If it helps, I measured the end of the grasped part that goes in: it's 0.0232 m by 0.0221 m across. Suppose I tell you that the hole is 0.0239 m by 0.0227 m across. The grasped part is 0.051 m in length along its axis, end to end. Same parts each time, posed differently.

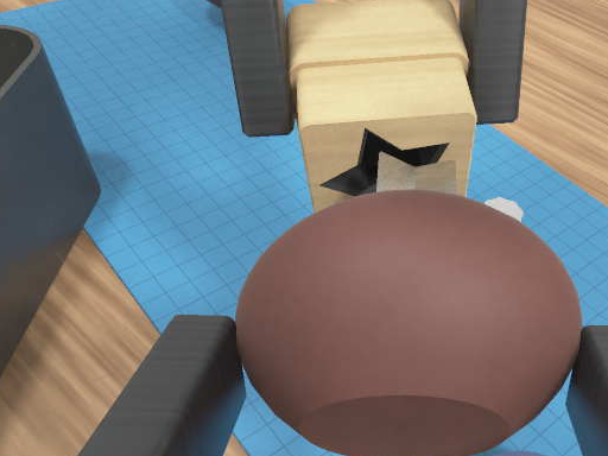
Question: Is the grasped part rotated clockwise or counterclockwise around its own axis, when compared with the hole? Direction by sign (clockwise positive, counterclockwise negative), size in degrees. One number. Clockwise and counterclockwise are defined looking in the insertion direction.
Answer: -11.2
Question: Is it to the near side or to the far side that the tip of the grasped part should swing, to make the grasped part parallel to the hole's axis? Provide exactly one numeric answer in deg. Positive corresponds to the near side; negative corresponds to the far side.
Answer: 1.3
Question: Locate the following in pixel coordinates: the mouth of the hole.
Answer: (390, 179)

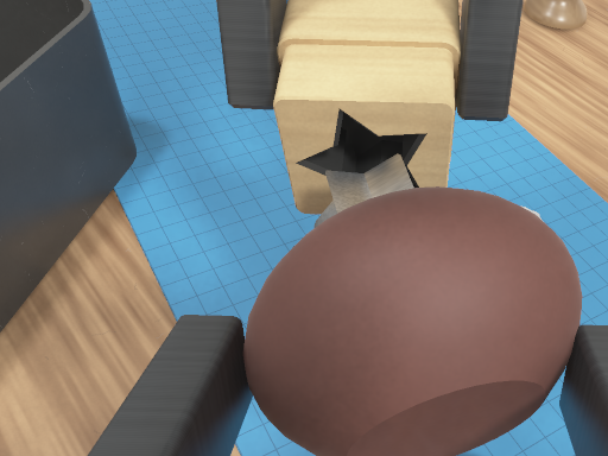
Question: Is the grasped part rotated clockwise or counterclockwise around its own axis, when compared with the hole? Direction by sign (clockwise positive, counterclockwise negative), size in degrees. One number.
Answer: -20.5
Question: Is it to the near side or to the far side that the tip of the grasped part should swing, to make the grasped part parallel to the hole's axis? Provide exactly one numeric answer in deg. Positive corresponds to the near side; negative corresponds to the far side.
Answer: 2.2
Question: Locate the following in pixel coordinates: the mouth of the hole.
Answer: (367, 164)
